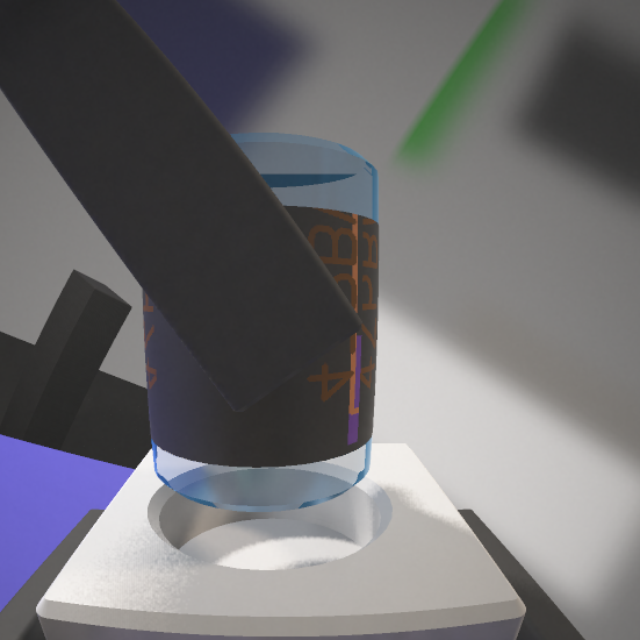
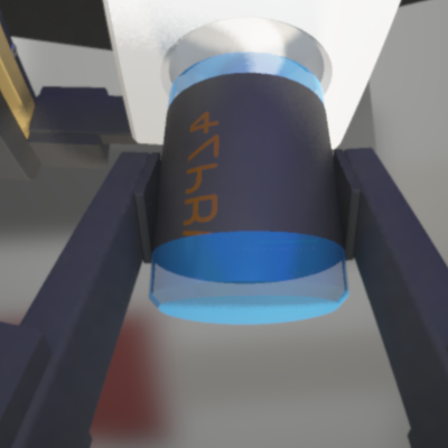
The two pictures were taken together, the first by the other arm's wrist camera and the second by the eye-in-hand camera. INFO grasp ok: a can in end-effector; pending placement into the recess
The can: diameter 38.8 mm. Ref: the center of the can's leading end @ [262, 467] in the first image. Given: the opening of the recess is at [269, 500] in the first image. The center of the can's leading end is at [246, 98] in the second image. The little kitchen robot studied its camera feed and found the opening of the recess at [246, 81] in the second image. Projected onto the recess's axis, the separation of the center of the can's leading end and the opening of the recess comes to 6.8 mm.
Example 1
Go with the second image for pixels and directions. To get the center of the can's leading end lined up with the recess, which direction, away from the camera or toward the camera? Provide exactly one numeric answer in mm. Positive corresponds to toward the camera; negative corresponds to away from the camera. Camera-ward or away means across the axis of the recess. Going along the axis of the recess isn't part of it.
-1.3
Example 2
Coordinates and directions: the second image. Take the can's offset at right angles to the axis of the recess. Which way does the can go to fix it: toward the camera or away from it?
Away from the camera, 1.3 mm.
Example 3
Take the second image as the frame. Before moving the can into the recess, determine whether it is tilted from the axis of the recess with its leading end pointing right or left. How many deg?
0.0 degrees
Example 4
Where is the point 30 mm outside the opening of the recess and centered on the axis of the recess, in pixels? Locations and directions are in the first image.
[268, 338]
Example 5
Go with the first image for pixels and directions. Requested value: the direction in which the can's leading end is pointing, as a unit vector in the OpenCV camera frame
[0.00, 0.96, 0.28]
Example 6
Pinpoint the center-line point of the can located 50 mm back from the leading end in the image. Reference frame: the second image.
[248, 299]
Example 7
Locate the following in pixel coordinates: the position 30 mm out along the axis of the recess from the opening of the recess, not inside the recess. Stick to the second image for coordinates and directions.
[248, 183]
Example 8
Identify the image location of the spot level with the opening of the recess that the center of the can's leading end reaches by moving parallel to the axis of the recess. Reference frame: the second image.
[245, 77]
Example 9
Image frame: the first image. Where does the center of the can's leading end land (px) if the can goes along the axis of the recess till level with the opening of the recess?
[262, 500]
